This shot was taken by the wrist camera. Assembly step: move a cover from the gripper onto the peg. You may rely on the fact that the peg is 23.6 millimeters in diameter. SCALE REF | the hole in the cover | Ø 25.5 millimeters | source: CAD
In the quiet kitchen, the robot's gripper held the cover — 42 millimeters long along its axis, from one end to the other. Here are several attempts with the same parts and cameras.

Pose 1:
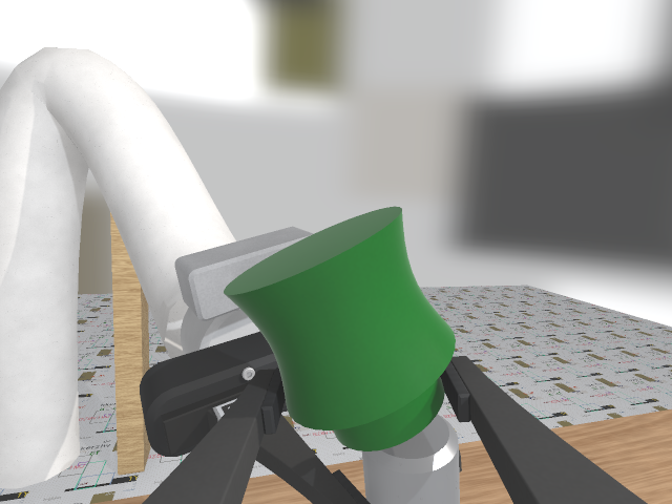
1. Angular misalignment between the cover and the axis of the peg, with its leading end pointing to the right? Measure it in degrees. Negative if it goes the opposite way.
+19
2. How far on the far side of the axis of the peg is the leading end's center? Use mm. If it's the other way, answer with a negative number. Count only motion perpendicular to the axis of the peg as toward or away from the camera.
-2
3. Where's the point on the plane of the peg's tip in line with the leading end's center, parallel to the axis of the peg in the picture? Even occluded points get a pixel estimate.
[389, 435]

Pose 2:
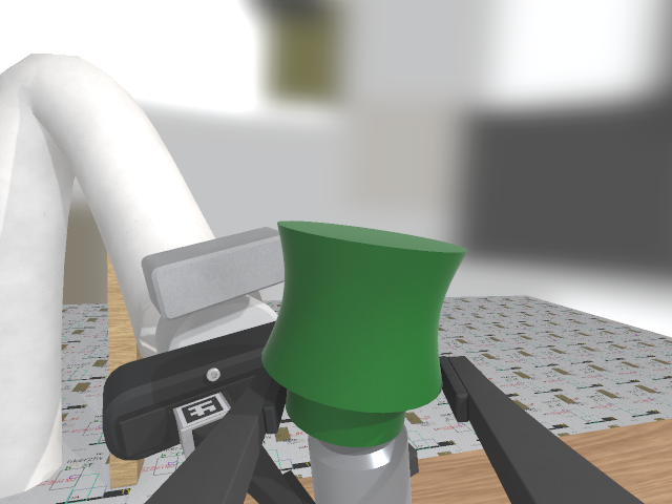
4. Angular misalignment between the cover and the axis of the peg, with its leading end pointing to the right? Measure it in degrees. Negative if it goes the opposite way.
-13
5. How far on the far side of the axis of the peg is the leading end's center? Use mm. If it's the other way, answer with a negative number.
+1
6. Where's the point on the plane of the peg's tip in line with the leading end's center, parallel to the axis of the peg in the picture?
[345, 424]

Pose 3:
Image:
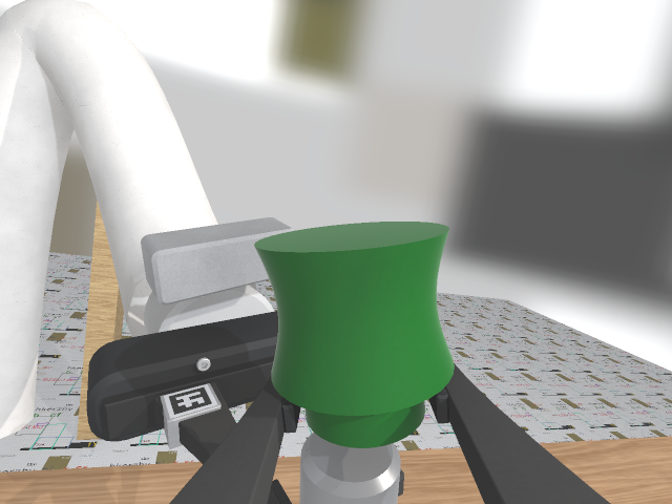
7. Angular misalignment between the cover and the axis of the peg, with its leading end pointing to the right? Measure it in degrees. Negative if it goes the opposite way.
+8
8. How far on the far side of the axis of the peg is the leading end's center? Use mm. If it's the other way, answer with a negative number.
+3
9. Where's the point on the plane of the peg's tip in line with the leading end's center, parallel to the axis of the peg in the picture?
[362, 440]

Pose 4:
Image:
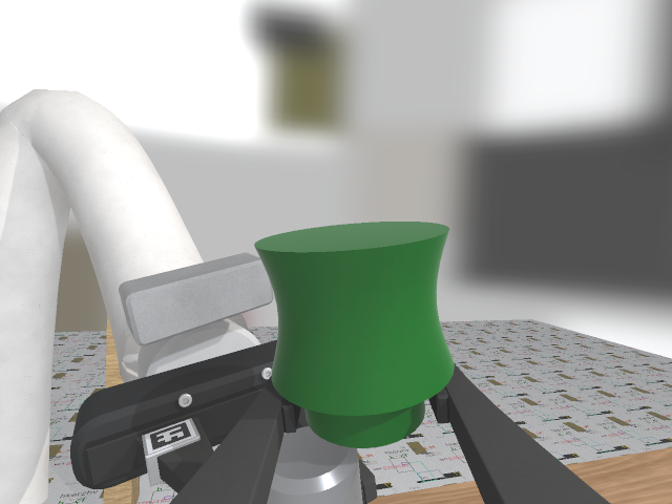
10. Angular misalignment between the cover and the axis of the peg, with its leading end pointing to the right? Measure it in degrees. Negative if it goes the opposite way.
0
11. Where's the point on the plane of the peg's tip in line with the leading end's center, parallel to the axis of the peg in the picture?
[367, 442]
